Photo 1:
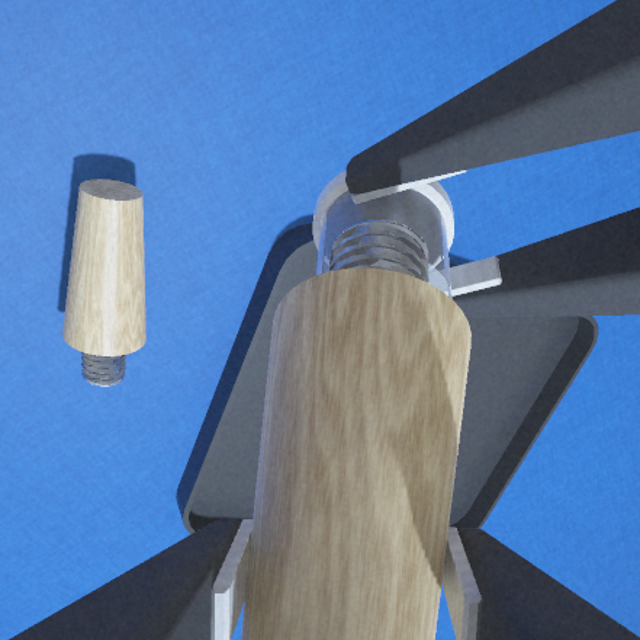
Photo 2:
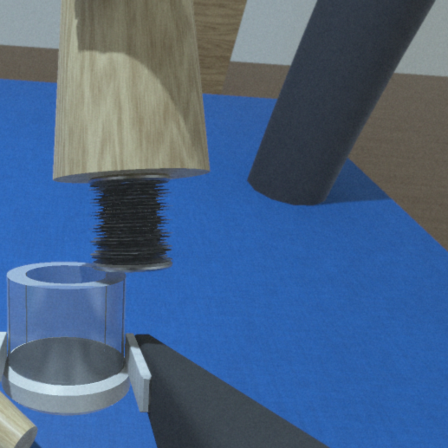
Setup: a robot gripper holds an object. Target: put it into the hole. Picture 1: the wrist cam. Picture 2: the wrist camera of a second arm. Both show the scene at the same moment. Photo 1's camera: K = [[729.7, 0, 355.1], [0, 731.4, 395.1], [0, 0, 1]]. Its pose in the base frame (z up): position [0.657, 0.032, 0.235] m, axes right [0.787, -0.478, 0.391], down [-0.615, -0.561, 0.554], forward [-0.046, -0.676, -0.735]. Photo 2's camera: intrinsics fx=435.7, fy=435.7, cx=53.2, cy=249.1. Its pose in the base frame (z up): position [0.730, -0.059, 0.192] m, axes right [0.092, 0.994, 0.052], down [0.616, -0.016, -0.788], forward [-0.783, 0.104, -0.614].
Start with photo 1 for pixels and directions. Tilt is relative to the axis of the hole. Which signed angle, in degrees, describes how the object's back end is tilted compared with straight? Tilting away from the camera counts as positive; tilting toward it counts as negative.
+4°
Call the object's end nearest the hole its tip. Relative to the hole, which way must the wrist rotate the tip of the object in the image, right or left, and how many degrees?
Left, 4 degrees
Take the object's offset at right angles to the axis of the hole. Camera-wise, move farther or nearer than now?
Farther
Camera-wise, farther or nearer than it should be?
Nearer
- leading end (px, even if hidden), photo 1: [380, 254]
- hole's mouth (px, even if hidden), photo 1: [382, 304]
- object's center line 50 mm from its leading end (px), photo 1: [347, 550]
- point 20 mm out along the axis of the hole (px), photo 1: [381, 393]
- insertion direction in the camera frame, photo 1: [0.03, -0.78, 0.63]
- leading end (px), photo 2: [131, 267]
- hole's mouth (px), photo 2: [66, 273]
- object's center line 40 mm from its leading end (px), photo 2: [125, 53]
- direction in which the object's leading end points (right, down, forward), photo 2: [0.04, 1.00, 0.08]
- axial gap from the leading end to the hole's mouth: 2.3 mm
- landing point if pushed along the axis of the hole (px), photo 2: [130, 278]
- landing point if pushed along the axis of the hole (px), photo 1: [380, 245]
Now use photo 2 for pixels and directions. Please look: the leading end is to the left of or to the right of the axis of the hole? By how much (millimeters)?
right, 12.8 mm
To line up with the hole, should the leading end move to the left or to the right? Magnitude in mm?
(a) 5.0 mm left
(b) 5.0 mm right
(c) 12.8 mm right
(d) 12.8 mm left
d
